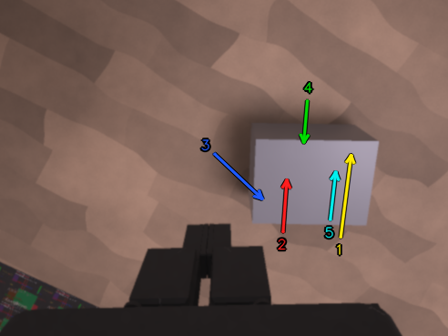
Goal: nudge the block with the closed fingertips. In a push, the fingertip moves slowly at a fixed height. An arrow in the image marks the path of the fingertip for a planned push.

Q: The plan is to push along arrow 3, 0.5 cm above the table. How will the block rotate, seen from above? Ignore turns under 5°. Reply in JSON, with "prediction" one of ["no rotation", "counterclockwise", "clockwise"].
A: {"prediction": "counterclockwise"}
